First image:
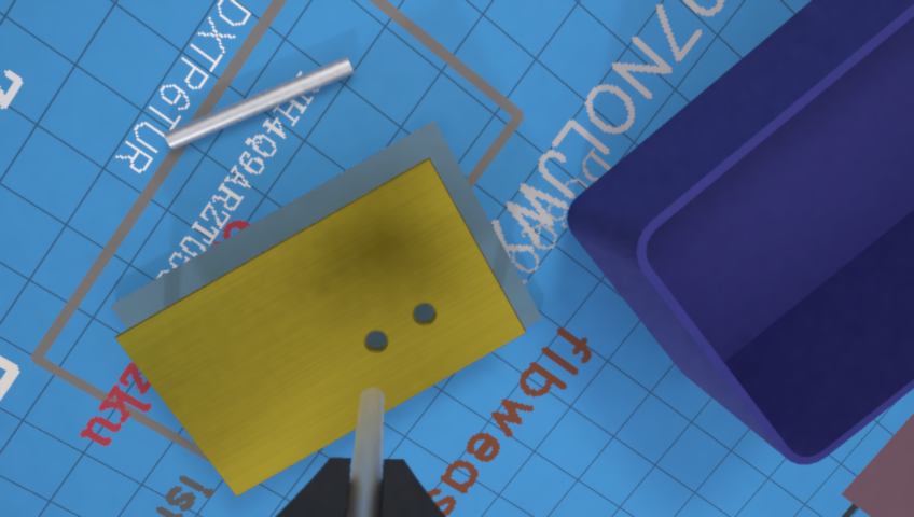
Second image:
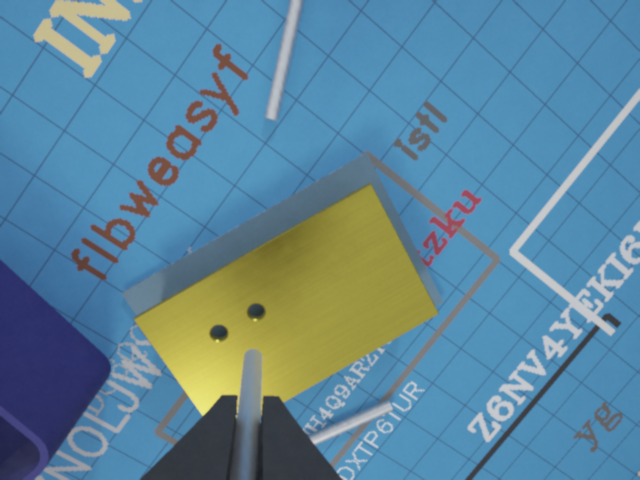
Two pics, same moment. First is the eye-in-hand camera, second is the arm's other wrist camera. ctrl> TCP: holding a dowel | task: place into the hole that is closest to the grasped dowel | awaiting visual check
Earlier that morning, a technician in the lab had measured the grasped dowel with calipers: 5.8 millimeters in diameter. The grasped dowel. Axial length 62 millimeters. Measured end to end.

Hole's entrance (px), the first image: (376, 341)
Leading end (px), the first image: (372, 398)
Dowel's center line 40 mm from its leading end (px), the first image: (364, 501)
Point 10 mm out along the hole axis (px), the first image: (375, 353)
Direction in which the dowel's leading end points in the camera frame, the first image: [-0.11, -0.21, 0.97]
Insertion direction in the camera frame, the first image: [-0.11, -0.21, 0.97]
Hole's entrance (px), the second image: (256, 311)
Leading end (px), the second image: (253, 357)
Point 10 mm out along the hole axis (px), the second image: (255, 321)
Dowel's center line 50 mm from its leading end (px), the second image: (245, 467)
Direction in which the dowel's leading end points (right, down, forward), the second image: [-0.11, -0.19, 0.97]
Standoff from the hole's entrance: 40 mm
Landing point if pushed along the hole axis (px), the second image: (256, 312)
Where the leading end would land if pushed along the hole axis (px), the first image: (376, 341)

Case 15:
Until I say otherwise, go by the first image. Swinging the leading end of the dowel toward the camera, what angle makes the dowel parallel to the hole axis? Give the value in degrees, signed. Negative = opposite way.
0
